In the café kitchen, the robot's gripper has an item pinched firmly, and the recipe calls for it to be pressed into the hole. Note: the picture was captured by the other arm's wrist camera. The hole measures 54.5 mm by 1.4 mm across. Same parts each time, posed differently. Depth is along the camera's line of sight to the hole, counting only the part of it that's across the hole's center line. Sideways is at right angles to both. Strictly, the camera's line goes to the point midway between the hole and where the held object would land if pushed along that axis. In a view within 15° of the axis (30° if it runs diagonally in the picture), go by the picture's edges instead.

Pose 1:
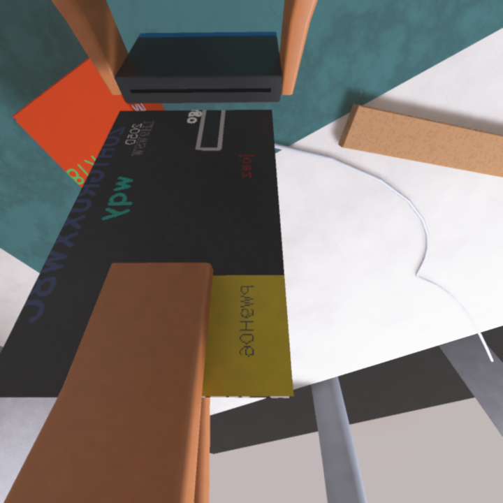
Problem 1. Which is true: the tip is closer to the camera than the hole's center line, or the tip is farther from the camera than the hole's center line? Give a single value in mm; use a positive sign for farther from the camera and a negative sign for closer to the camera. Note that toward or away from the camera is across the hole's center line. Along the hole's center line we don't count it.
0.0
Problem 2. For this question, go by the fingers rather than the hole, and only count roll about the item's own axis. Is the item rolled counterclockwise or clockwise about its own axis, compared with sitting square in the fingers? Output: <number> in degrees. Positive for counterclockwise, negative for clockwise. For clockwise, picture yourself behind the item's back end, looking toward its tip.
0.0
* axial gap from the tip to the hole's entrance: 13.7 mm

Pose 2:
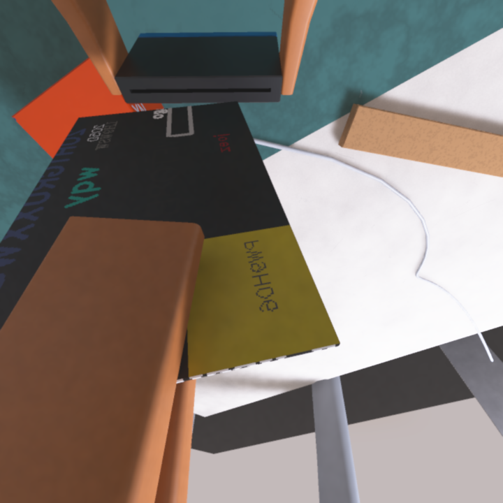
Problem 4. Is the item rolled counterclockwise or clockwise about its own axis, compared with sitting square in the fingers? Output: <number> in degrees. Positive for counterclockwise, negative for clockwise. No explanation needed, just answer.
-1.6
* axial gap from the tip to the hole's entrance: 15.1 mm

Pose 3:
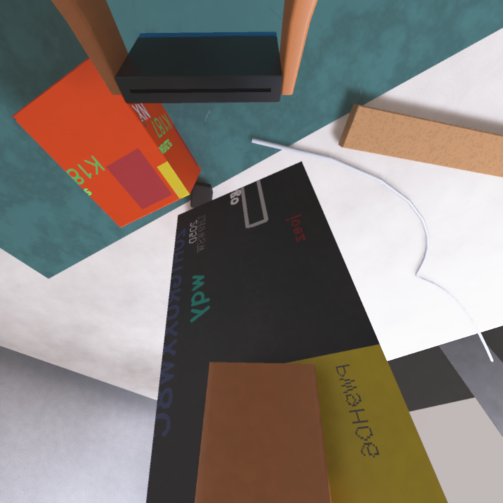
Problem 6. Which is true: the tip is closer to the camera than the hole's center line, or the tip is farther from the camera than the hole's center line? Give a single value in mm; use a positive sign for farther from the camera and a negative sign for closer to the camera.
16.4
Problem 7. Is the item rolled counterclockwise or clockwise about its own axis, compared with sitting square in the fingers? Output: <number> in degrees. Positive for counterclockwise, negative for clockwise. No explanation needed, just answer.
22.2
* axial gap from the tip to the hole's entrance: 32.5 mm

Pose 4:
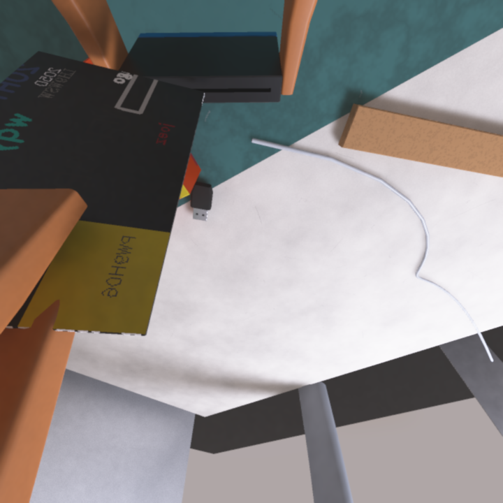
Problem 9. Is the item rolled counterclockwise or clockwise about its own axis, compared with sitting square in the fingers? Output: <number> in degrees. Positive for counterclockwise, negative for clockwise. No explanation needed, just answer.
-13.0
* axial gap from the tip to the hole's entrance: 3.5 mm

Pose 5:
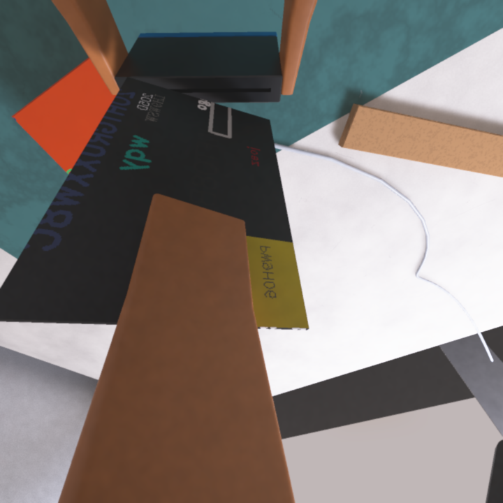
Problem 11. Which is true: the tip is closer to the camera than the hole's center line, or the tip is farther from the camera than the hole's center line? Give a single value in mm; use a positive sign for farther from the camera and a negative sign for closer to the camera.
1.4
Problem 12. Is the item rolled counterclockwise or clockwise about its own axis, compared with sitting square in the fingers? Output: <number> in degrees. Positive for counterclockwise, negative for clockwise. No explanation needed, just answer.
11.1
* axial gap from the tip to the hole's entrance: 3.0 mm

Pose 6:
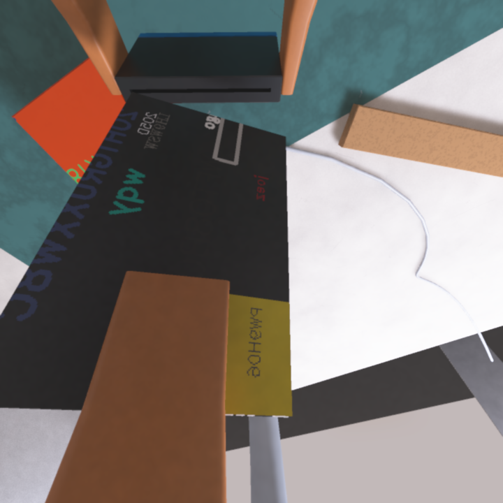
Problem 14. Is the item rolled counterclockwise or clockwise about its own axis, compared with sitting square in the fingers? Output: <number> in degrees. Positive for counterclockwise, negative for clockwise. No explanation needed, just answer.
0.0
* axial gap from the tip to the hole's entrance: 16.1 mm

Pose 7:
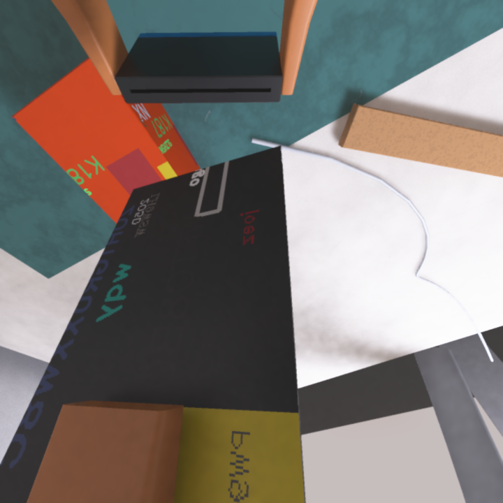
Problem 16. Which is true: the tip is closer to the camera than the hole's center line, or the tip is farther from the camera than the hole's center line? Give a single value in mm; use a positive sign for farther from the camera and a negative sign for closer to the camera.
4.1
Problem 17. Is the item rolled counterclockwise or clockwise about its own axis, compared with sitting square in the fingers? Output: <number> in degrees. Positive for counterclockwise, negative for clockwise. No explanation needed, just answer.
-3.3
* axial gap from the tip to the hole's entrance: 37.6 mm

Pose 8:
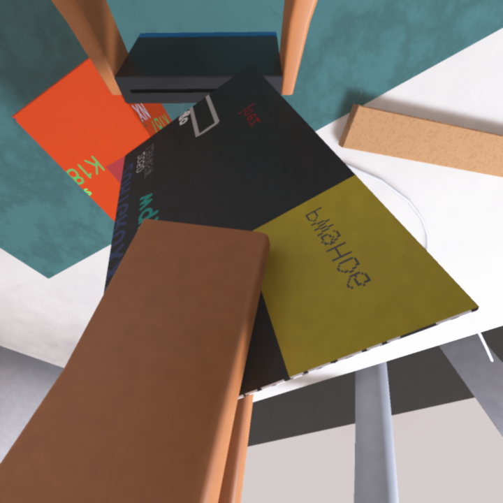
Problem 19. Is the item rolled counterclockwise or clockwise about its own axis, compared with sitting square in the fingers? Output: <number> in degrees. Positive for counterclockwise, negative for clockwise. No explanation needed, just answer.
13.2
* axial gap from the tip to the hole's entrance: 16.8 mm
